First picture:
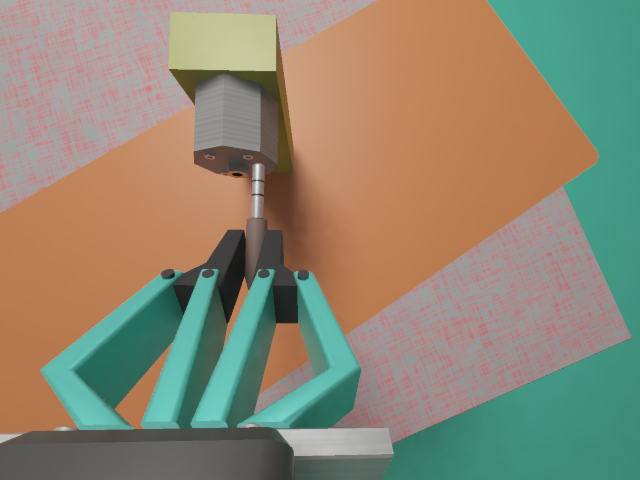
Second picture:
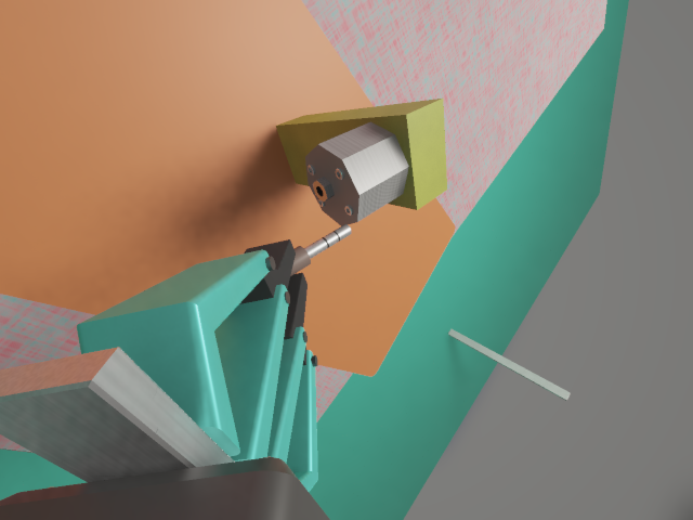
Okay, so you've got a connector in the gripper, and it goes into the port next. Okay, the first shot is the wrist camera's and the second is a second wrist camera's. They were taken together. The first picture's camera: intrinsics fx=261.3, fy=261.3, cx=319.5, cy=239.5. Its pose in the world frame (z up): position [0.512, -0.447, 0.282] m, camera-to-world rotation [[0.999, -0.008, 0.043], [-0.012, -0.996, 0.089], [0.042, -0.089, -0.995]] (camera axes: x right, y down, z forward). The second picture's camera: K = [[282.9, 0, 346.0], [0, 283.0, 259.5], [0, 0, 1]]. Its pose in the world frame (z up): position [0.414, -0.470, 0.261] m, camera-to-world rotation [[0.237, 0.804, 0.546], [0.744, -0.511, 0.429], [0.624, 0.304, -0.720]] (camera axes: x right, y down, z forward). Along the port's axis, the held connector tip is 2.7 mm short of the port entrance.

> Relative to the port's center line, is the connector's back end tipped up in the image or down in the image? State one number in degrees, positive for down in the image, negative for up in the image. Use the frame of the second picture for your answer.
-1

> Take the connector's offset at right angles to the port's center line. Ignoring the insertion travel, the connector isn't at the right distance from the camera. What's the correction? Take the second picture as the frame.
Move it farther from the camera.

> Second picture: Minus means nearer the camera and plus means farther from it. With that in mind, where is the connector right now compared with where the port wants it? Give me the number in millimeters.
-13.2 mm

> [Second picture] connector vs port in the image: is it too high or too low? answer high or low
low

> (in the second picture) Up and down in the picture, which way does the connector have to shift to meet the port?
Up
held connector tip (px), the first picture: (258, 164)
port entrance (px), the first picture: (237, 174)
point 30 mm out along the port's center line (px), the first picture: (236, 222)
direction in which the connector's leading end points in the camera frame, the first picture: [0.01, -1.00, 0.09]
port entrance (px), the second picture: (319, 191)
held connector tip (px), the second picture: (348, 228)
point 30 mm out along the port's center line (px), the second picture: (275, 214)
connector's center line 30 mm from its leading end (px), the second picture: (304, 255)
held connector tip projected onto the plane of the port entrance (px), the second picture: (352, 226)
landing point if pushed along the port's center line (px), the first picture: (258, 160)

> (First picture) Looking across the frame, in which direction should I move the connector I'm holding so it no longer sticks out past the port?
To the left.

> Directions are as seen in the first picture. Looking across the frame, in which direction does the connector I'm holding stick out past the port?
To the right.
